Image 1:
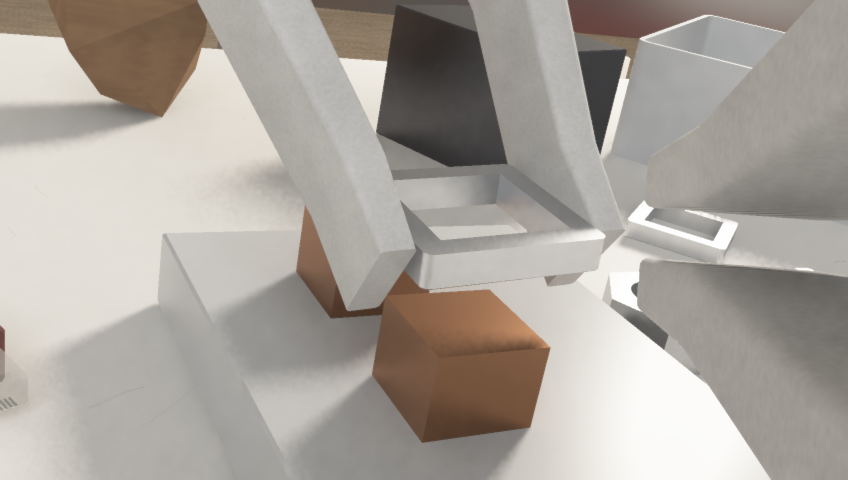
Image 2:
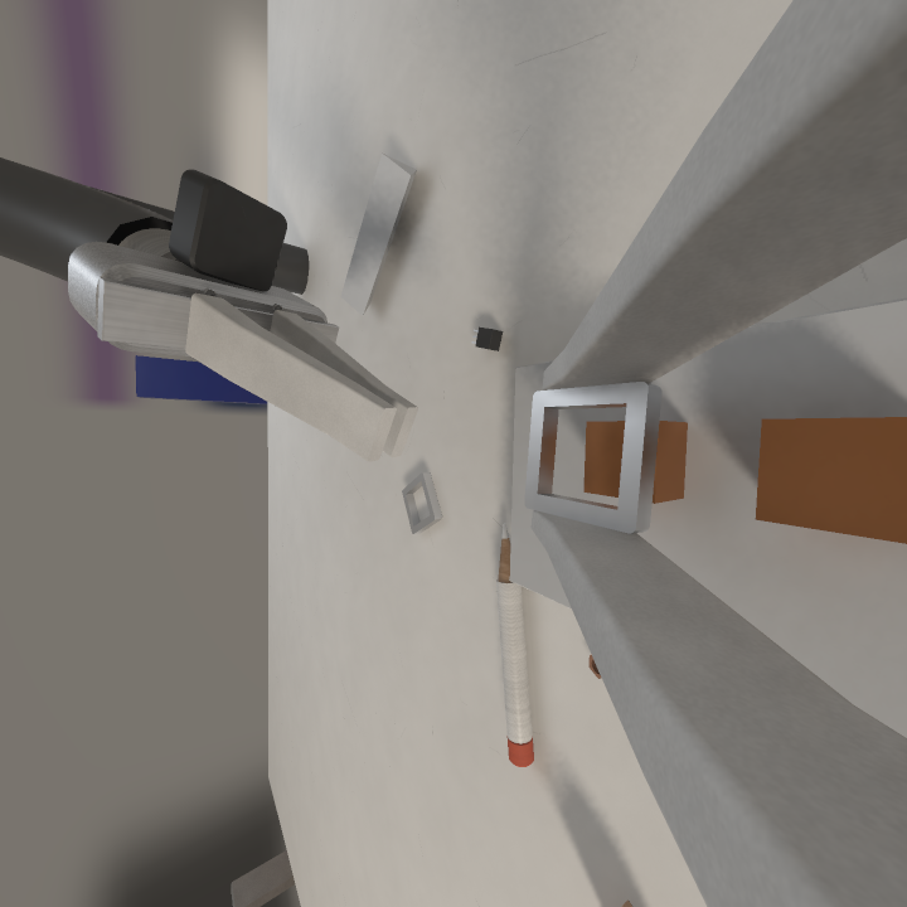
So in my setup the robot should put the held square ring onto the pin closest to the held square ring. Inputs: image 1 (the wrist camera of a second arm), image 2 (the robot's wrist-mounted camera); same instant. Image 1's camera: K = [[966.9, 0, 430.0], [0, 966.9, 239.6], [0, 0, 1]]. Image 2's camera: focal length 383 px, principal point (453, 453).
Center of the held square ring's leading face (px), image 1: (468, 236)
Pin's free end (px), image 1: (466, 320)
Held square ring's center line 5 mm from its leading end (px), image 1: (472, 212)
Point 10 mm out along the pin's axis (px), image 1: (475, 276)
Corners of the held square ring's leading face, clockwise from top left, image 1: (344, 204), (504, 192), (602, 270), (422, 291)
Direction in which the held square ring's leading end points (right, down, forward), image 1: [-0.12, 0.90, 0.42]
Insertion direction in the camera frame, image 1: [-0.17, 0.91, 0.38]
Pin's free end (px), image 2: (618, 459)
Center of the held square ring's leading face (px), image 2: (592, 454)
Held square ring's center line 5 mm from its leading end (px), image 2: (581, 453)
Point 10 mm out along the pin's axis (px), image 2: (599, 460)
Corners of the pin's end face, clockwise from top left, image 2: (586, 421), (658, 420), (654, 503), (583, 492)
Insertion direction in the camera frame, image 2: [0.81, -0.02, 0.58]
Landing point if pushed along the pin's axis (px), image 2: (625, 453)
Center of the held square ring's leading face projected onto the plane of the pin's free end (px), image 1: (452, 315)
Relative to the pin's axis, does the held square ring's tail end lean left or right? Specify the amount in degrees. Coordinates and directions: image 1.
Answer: 3° left
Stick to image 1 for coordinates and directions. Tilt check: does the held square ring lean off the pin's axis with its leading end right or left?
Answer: Right
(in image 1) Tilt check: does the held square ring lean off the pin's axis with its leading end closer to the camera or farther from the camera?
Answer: Farther
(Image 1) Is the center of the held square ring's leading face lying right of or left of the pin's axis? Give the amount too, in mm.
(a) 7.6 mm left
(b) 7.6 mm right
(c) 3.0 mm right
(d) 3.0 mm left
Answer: d
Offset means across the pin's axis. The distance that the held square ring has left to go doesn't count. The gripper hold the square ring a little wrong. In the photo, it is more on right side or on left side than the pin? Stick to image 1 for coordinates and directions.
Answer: Left side
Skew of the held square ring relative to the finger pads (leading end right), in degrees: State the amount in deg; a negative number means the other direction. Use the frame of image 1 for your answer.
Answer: 0
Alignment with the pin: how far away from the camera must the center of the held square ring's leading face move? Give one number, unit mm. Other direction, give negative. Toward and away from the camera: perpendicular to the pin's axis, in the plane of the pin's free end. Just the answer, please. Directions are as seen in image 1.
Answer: -0.9
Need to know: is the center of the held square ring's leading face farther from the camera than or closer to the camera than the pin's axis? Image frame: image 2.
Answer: Closer
